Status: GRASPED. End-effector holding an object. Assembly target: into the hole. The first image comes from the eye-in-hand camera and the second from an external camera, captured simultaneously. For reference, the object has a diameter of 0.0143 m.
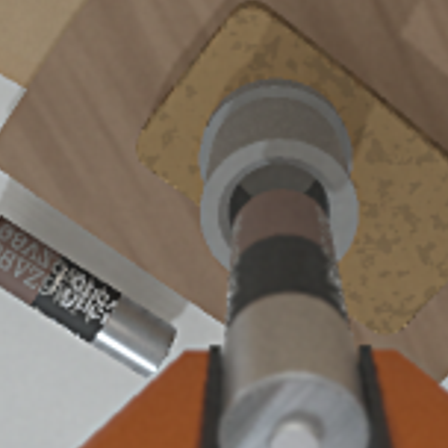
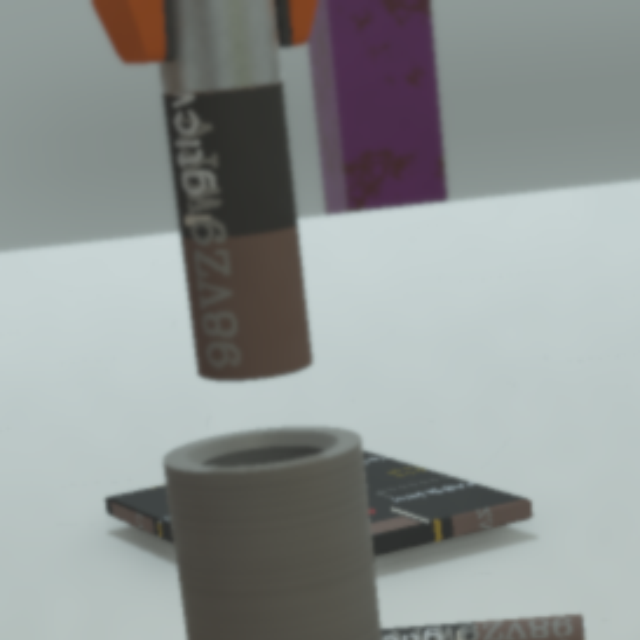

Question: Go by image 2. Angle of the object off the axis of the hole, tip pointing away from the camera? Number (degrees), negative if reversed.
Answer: 0
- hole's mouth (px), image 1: x=279, y=215
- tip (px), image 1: x=281, y=234
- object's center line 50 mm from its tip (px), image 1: x=293, y=439
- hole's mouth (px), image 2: x=262, y=448
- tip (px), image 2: x=255, y=371
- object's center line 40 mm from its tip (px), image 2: x=215, y=32
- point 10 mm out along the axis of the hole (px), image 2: x=252, y=368
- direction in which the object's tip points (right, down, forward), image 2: [0.09, 0.94, 0.33]
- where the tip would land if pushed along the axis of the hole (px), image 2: x=265, y=449
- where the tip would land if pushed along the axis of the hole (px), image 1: x=279, y=210
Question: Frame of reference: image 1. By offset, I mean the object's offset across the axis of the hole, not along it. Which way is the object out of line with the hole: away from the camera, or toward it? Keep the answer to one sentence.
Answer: It is out of line toward the camera.
